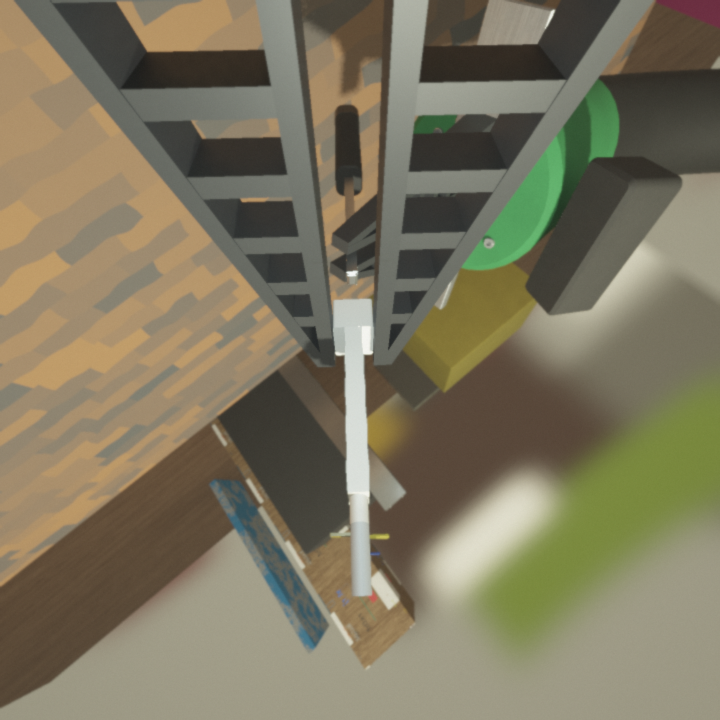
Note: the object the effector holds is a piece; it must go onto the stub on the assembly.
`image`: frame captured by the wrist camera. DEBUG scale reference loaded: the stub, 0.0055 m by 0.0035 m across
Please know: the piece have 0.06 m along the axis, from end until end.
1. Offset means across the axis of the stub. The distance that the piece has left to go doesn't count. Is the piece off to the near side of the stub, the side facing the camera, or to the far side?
near
